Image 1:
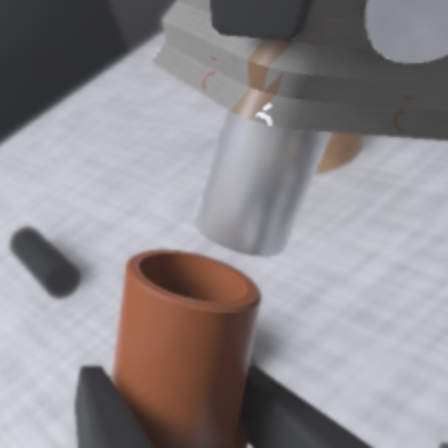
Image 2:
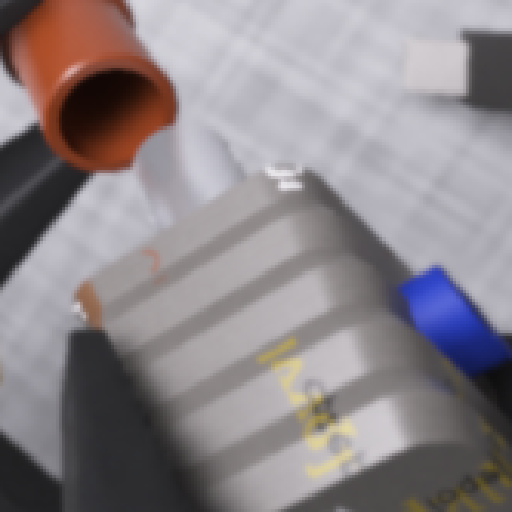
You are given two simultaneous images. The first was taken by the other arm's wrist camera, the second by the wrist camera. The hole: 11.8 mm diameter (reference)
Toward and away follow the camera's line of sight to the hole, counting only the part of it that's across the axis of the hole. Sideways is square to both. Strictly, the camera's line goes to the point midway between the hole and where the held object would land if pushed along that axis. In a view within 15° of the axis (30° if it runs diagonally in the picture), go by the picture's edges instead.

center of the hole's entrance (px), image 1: x=191, y=275
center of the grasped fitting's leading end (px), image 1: x=236, y=234
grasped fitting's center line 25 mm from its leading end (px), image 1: x=306, y=38
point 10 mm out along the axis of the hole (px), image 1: x=203, y=199
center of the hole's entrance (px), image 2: x=111, y=116
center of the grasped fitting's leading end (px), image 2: x=180, y=160
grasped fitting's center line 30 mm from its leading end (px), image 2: x=299, y=414
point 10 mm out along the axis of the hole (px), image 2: x=141, y=167
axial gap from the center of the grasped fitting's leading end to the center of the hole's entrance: 4.3 mm
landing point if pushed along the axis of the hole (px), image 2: x=166, y=139
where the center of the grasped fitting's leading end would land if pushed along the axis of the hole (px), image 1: x=231, y=265
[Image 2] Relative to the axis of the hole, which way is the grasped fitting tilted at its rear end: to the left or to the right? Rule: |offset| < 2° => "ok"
left
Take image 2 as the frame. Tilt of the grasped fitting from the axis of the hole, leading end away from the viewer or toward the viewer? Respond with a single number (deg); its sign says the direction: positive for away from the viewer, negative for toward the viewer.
-6
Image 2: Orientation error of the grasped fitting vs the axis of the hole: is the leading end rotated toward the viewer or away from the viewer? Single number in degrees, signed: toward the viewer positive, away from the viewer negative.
6
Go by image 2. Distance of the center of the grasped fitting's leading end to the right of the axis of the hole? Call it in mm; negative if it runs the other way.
3.8
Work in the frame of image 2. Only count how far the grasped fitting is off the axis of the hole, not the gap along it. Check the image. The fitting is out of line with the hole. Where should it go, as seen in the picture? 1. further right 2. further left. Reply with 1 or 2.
2
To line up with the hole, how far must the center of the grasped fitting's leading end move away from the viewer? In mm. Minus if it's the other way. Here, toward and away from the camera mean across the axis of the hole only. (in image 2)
-5.9
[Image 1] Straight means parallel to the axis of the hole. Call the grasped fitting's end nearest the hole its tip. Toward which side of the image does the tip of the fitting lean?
Left
